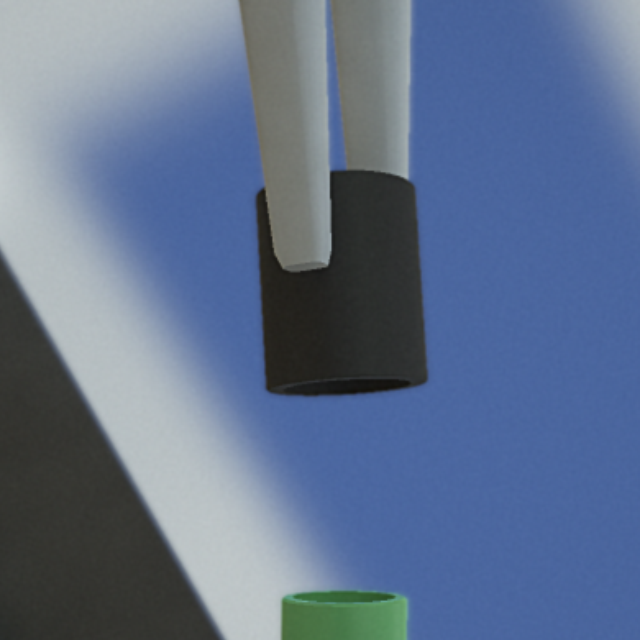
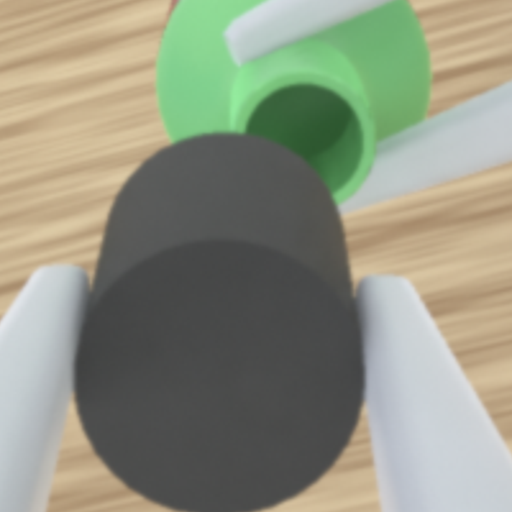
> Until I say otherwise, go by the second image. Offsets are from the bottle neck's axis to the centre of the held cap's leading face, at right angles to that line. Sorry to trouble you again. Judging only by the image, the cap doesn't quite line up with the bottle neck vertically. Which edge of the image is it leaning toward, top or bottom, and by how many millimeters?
Bottom, 2.9 mm

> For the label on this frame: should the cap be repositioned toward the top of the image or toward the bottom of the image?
Top

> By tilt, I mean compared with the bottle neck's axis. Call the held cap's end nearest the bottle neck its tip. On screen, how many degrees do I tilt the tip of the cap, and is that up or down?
4°, down

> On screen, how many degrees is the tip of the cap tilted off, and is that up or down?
4°, up

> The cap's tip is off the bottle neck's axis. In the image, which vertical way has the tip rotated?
Up

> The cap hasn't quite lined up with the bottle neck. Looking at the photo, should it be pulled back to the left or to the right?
It should be pulled back to the right.

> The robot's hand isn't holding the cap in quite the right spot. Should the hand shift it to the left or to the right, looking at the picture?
It should shift it to the right.

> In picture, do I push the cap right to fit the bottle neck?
Yes
